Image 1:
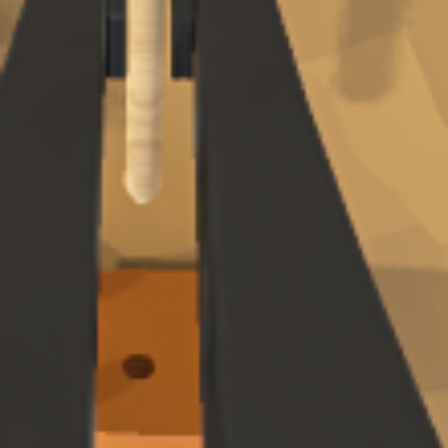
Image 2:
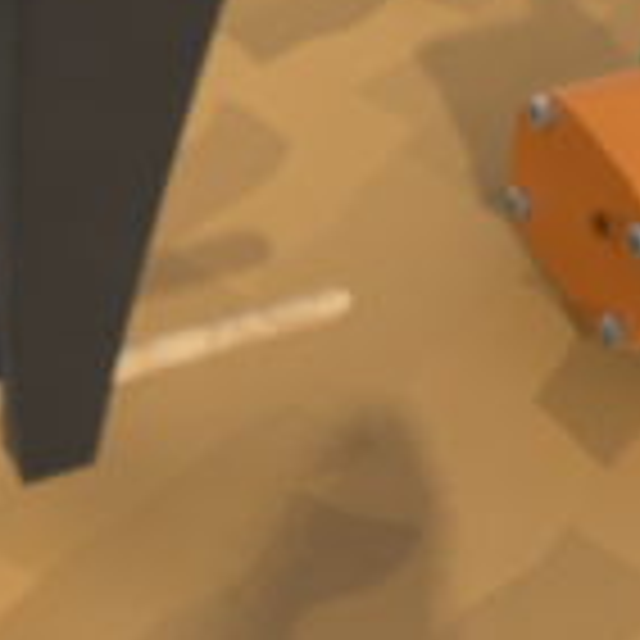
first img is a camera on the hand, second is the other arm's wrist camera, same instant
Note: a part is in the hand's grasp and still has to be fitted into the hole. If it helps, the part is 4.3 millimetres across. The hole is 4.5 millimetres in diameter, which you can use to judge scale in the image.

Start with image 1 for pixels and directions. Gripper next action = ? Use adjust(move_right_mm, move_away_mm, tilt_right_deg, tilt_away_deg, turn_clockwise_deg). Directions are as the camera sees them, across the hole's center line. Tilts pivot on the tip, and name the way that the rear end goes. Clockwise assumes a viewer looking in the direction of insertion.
adjust(0.0, 0.0, 0, 0, 0)
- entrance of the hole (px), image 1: (138, 366)
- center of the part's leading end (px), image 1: (142, 196)
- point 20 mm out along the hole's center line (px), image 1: (140, 284)
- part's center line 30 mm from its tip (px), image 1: (147, 23)
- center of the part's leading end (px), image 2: (347, 298)
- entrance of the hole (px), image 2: (600, 226)
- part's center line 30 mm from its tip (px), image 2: (129, 360)
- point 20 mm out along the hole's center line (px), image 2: (472, 262)
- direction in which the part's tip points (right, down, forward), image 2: [0.90, -0.21, 0.37]
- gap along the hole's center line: 38.5 mm
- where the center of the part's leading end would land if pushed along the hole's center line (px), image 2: (599, 225)
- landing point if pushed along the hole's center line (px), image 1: (138, 366)
